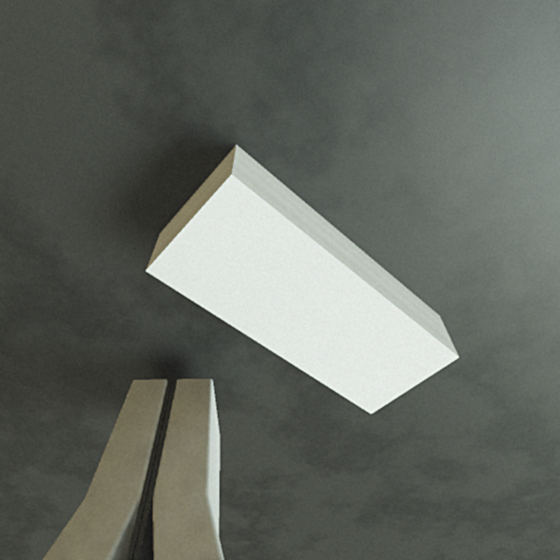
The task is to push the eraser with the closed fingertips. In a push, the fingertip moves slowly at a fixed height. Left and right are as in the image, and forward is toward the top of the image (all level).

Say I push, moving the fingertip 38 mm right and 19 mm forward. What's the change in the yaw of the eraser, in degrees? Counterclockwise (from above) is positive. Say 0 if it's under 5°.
35
